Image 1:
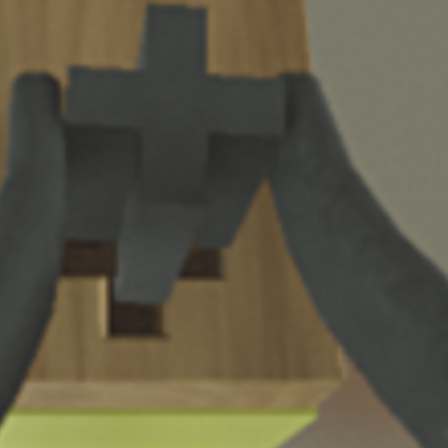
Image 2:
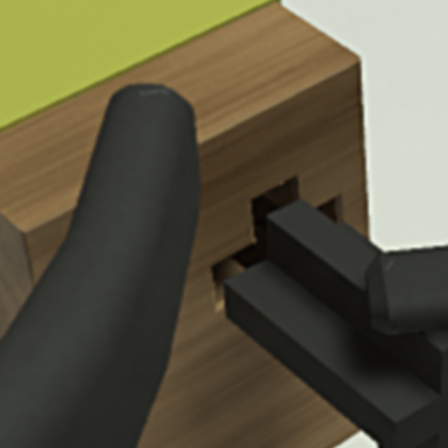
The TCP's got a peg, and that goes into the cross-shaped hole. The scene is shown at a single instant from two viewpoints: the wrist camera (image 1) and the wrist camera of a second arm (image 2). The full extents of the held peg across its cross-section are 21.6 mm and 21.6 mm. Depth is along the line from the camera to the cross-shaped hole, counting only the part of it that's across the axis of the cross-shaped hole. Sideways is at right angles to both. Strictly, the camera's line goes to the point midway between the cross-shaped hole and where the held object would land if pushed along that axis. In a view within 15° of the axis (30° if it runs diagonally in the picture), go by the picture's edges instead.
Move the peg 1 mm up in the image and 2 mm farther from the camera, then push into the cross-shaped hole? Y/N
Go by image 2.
No. Turn the peg 4 deg counterclockwise, as seen from its back end. Then make that move, and guide it straight in.
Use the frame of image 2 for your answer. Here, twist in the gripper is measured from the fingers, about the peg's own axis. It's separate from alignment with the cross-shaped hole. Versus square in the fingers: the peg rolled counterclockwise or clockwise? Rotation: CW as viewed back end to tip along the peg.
Clockwise
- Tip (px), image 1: [144, 219]
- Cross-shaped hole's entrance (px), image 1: [132, 248]
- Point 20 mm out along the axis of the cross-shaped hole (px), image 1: [145, 196]
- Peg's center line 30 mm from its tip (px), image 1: [168, 126]
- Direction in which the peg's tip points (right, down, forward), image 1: [0.00, 0.40, 0.92]
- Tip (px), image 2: [285, 267]
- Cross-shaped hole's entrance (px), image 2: [279, 251]
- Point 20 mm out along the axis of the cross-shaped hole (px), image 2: [368, 321]
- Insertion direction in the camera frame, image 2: [-0.67, -0.45, 0.59]
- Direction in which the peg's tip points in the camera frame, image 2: [-0.67, -0.45, 0.59]
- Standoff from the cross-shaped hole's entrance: 5 mm
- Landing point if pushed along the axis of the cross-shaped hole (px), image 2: [265, 252]
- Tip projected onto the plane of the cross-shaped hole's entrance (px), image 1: [141, 231]
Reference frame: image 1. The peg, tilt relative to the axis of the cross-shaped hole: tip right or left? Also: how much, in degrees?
0 deg
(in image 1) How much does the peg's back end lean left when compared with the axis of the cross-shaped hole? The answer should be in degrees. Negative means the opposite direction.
0
